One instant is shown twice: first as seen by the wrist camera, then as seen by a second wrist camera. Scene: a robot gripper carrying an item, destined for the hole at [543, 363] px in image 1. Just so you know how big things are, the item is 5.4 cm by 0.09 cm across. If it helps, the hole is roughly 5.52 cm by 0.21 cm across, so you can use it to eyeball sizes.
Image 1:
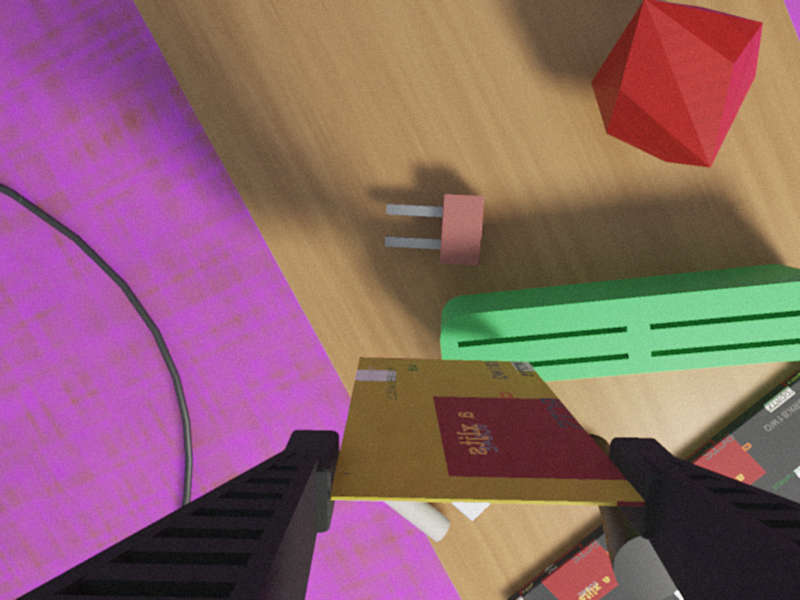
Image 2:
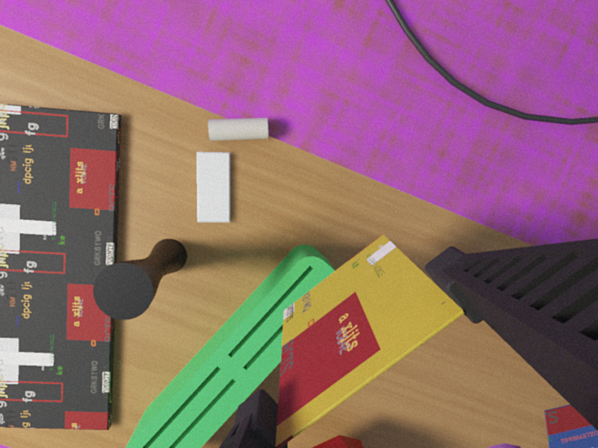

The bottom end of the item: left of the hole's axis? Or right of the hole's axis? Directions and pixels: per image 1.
Left
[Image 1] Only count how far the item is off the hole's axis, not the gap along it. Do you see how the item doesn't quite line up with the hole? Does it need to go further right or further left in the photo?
It needs to go further right.
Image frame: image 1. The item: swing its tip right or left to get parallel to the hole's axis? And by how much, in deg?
5° right
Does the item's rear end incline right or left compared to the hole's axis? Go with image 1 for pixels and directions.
Right
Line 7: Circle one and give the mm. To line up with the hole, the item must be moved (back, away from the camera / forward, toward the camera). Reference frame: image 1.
Back, away from the camera, 12.5 mm
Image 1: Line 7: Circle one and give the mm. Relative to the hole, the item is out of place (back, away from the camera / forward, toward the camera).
Forward, toward the camera, 12.5 mm
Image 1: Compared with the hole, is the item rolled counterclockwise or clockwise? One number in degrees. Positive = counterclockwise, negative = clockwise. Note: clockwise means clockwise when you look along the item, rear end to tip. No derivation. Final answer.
-8
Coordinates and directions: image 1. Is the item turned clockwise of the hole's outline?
Yes.
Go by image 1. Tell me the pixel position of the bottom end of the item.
[443, 360]
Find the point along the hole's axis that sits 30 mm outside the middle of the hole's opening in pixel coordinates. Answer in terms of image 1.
[561, 395]
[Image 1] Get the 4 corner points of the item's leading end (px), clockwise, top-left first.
[364, 357], [523, 361], [523, 363], [364, 359]
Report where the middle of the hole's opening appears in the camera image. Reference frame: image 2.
[270, 311]
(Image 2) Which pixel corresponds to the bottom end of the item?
[333, 273]
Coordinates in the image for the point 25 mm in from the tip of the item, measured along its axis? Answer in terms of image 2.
[339, 293]
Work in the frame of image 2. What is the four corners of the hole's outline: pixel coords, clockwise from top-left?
[309, 265], [313, 268], [231, 357], [228, 354]
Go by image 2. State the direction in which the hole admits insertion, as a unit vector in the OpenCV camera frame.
[-0.08, -0.10, 0.99]
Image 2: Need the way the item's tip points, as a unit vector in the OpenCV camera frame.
[-0.01, -0.17, 0.98]
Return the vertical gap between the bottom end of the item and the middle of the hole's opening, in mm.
9.2
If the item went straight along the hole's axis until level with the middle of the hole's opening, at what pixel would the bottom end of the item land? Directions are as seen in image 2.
[330, 269]
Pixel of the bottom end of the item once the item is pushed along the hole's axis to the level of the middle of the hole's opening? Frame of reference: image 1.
[444, 352]
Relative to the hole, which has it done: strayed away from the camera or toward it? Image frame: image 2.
toward
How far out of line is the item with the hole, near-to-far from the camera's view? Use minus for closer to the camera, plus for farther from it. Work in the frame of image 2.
-10.9 mm
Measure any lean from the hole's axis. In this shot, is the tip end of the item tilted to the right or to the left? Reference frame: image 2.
It's tilted to the right.
